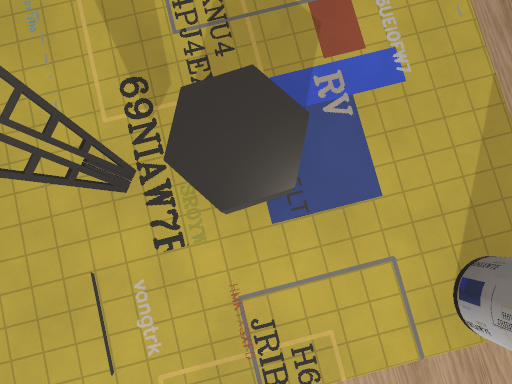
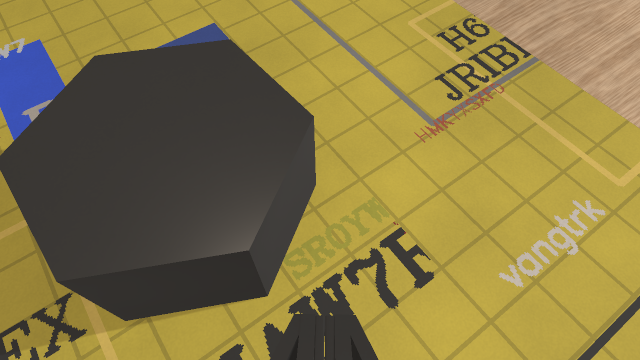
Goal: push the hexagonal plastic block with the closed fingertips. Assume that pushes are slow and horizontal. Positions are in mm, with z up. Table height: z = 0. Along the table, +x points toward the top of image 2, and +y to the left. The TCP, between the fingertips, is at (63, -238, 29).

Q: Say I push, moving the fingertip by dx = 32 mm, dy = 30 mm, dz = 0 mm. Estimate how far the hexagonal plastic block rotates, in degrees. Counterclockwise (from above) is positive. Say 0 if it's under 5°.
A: 0
